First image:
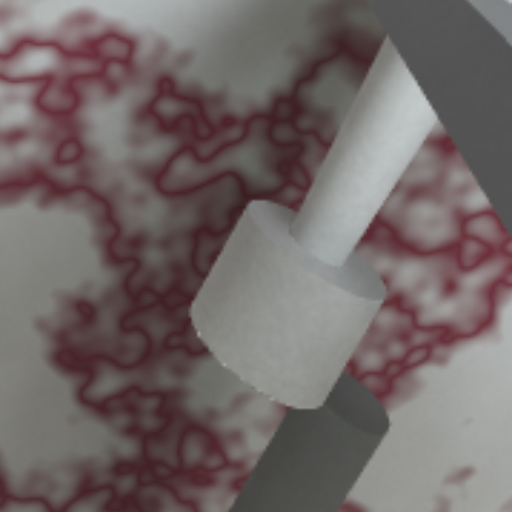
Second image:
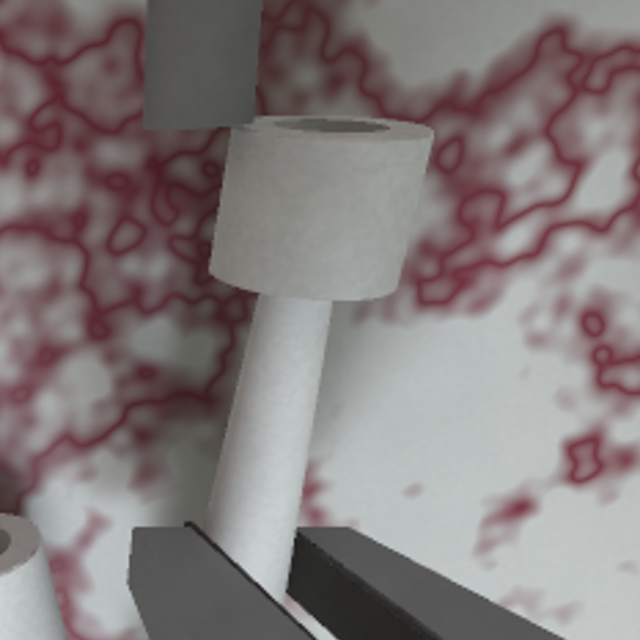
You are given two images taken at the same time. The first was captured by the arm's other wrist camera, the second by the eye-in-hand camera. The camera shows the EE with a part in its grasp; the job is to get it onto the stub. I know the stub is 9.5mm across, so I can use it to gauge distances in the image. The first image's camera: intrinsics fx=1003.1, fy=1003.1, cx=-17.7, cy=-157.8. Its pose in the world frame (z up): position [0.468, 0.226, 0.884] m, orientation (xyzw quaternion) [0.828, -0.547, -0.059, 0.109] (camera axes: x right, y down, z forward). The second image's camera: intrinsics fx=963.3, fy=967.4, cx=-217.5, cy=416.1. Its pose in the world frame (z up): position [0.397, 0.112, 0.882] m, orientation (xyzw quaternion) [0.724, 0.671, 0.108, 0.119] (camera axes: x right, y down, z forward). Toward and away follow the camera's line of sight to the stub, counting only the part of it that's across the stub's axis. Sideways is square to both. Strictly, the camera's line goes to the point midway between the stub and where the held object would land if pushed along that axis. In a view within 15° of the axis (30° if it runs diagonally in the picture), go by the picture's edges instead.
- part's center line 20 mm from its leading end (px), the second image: (288, 330)
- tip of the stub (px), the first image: (350, 398)

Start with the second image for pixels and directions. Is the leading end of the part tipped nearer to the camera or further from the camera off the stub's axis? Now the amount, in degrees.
3.4° nearer

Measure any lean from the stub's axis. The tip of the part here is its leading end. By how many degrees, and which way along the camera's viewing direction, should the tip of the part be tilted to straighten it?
3.4° away from the camera
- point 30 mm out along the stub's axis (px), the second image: (179, 432)
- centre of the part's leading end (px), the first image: (255, 352)
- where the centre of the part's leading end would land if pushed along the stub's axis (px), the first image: (251, 359)
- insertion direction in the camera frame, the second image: [-0.08, -0.95, -0.32]
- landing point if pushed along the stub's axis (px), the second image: (331, 114)
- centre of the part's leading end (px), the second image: (329, 125)

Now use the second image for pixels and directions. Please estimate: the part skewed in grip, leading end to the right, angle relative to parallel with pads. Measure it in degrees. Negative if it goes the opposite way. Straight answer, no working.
-1.1
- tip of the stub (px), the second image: (196, 125)

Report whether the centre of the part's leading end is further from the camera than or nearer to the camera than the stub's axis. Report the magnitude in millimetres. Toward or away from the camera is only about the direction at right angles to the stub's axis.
6 mm further

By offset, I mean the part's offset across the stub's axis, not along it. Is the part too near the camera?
No
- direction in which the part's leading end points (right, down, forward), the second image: [-0.02, -0.92, -0.40]

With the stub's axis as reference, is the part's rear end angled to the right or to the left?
left

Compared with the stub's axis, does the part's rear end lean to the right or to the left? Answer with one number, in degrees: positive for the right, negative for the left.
-5.2
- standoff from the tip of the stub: 1 mm
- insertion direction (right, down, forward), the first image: [-0.39, 0.89, 0.22]
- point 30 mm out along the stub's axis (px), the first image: (481, 185)
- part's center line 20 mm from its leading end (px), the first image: (340, 204)
